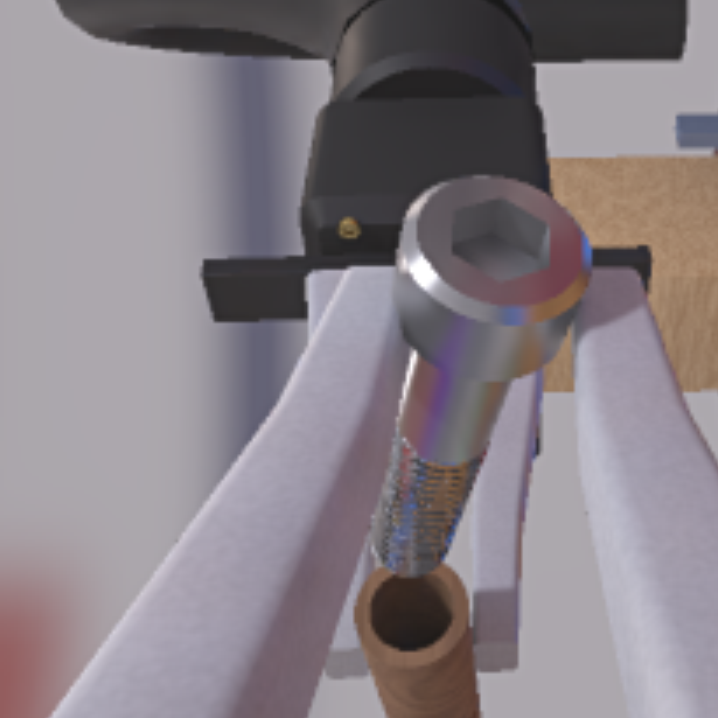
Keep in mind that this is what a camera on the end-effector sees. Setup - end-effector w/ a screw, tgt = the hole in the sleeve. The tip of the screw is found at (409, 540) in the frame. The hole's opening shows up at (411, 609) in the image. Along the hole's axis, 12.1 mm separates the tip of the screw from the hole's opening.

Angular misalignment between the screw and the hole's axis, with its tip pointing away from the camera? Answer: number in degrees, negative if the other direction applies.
3.2
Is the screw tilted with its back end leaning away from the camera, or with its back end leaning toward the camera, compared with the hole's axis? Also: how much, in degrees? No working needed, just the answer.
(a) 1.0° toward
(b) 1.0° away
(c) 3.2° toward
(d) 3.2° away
c
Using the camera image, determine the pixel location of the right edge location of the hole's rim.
(453, 598)
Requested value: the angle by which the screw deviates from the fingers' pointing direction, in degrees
66.8°
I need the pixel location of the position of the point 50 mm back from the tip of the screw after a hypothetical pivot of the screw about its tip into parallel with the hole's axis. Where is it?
(369, 337)
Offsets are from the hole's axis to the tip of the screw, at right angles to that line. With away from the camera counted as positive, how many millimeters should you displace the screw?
-5.3 mm
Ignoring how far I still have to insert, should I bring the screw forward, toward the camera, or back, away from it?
I should bring it forward.
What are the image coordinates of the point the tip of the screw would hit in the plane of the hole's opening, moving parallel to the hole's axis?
(416, 574)
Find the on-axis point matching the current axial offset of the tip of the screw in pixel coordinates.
(404, 576)
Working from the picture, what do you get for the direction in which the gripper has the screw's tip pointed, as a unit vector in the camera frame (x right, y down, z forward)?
[-0.21, 0.60, 0.77]
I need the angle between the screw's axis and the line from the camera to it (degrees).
25.4°
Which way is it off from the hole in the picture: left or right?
Right
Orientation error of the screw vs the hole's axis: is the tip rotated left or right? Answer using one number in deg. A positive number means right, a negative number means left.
-11.8
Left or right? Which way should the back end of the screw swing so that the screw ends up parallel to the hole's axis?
Left
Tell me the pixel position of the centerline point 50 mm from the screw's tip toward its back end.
(469, 343)
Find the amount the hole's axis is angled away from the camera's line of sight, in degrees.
22.2°
